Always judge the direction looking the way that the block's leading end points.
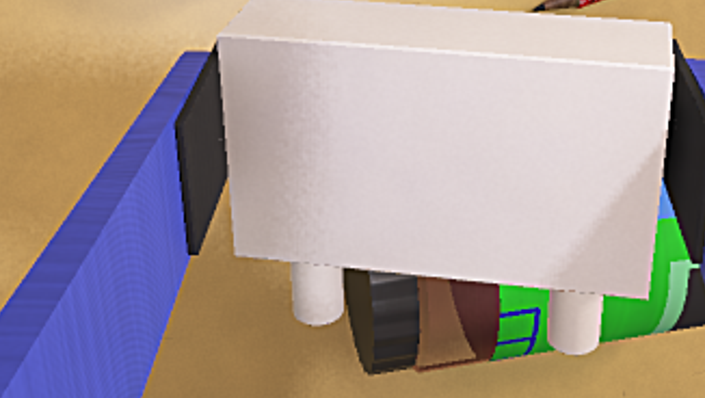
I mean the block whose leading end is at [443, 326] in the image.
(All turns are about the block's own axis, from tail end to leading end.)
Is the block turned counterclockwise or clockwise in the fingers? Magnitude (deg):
Clockwise, 9 deg
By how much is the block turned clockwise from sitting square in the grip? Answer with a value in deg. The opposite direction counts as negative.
9
